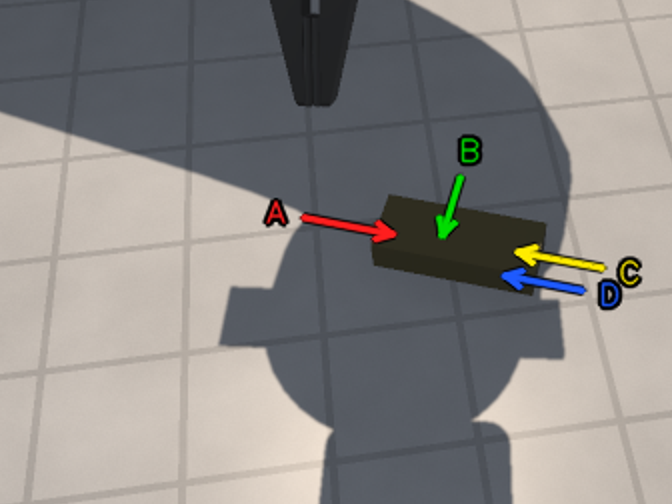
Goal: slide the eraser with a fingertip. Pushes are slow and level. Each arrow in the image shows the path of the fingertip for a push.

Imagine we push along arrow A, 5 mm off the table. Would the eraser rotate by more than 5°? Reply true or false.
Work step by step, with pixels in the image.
The push goes from [304, 217] to [392, 234].
In the image, it goes mostly right.
The center of mass is at [459, 244].
The push's line passes through the center of mass.
Pushing right, through the center of mass, slides it with almost no turn.
Answer: false
